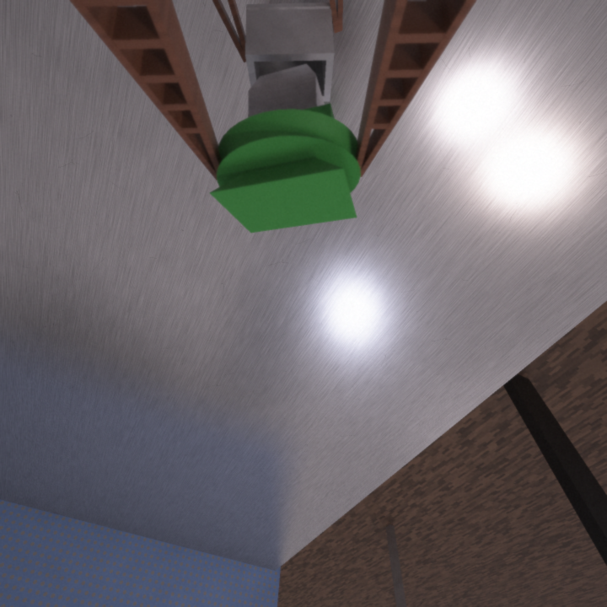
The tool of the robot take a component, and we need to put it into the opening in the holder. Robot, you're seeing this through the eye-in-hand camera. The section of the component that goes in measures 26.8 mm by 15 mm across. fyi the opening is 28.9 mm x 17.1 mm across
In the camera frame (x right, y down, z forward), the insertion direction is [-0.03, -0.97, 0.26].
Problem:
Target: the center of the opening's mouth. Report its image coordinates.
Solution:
[290, 79]

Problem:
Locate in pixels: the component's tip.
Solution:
[286, 81]

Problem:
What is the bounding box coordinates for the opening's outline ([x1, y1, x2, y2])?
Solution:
[253, 60, 326, 97]

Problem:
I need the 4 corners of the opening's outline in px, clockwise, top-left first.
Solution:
[253, 61], [326, 60], [323, 96], [259, 97]

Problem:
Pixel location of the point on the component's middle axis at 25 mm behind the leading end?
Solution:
[287, 135]

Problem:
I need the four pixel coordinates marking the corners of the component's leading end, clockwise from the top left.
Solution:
[259, 76], [306, 63], [313, 86], [269, 96]

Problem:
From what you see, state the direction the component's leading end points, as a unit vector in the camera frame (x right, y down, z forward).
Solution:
[-0.02, -0.98, 0.22]

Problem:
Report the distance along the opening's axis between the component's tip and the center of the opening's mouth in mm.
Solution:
6.4 mm

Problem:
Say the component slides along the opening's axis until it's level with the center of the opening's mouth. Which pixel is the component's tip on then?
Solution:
[286, 68]

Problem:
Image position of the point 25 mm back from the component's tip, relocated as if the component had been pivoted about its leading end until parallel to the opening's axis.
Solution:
[287, 133]

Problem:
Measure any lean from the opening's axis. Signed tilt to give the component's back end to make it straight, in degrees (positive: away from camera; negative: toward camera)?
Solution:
-2°

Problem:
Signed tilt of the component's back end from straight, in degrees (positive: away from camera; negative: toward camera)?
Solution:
+2°

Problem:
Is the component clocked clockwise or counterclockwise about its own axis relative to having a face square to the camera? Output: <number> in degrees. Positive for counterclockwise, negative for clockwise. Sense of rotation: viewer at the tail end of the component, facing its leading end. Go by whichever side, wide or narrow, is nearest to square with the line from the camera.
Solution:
+17

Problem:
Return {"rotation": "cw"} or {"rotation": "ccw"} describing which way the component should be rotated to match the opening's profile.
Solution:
{"rotation": "cw"}

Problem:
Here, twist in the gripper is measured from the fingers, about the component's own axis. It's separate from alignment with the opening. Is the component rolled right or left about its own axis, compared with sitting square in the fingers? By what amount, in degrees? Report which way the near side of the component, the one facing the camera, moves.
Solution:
16° left

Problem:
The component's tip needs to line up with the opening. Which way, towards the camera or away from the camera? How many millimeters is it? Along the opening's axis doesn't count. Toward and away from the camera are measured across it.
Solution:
5.2 mm away

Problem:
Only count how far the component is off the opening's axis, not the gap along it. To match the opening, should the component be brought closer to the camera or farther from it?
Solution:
Farther

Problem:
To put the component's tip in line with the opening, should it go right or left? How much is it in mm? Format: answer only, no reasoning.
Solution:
1.6 mm right

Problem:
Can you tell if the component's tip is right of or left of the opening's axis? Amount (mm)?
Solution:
1.6 mm left
